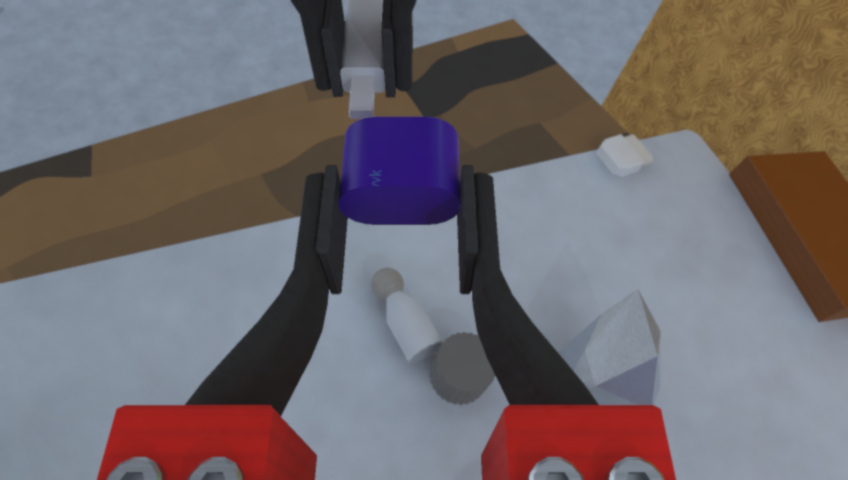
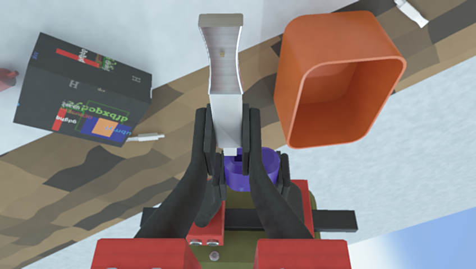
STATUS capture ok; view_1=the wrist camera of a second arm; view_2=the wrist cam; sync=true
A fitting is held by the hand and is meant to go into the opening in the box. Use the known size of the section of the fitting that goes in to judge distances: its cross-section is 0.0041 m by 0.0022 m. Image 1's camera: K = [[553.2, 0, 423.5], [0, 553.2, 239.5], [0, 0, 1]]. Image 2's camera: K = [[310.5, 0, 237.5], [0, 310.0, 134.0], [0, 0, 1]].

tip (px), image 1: [361, 114]
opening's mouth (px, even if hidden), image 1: [380, 128]
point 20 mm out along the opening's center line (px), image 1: [384, 49]
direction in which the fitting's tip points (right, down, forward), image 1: [0.01, 0.87, -0.50]
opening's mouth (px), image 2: [241, 158]
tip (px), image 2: [230, 152]
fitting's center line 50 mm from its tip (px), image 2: [221, 25]
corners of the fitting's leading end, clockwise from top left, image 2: [224, 150], [236, 150], [236, 155], [224, 155]
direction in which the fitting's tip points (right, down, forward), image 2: [0.02, 0.56, 0.83]
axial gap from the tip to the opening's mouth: 3 mm
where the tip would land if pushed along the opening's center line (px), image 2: [230, 157]
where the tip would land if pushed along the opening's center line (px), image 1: [359, 128]

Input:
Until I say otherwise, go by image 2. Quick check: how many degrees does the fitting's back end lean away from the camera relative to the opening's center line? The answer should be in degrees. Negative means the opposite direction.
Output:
-1

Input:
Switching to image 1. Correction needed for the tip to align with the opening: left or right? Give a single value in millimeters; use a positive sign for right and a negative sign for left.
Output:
4
